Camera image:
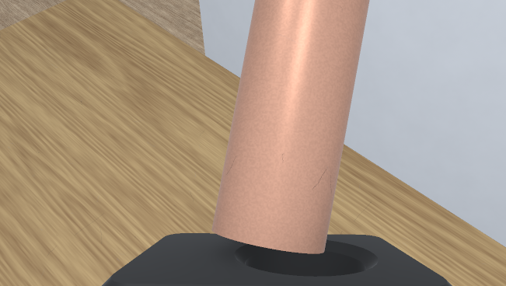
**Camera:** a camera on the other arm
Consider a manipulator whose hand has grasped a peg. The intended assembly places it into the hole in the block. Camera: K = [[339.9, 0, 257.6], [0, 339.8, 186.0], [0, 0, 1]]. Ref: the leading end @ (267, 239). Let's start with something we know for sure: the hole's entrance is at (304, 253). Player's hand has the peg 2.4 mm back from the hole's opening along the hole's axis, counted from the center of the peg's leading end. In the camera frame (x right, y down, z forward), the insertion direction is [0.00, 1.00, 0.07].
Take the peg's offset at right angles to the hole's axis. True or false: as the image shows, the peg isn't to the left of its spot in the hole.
False

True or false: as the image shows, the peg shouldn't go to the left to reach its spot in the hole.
True

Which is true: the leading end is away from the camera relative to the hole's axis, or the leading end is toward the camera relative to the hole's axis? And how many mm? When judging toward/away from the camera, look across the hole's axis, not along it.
Away, 0.9 mm

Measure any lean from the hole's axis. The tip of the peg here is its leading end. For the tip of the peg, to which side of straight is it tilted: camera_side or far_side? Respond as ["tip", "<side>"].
["tip", "camera_side"]

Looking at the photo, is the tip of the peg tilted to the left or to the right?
To the left.

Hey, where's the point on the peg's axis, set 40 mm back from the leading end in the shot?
(303, 42)

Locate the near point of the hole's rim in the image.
(307, 272)

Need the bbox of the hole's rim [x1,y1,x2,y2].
[245, 240, 366, 272]

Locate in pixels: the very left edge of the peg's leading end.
(213, 228)

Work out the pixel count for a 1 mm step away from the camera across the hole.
1.4

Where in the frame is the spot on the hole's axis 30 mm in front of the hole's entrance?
(306, 96)

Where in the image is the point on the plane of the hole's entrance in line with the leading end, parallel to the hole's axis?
(267, 251)
